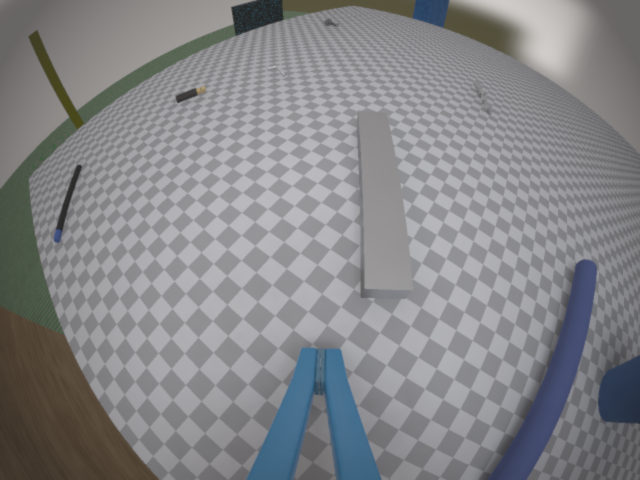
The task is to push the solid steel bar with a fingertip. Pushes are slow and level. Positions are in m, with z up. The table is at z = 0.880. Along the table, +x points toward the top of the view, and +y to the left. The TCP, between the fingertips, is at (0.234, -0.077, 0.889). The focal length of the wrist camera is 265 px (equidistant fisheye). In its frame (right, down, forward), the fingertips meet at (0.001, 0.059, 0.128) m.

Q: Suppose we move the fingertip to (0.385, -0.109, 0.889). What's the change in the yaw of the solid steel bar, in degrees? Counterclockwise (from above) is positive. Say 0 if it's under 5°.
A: 0

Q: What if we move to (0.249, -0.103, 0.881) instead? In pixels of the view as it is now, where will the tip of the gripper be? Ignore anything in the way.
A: (366, 329)

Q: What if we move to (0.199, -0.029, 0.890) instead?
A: (227, 415)

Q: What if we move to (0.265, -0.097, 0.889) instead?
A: (356, 299)
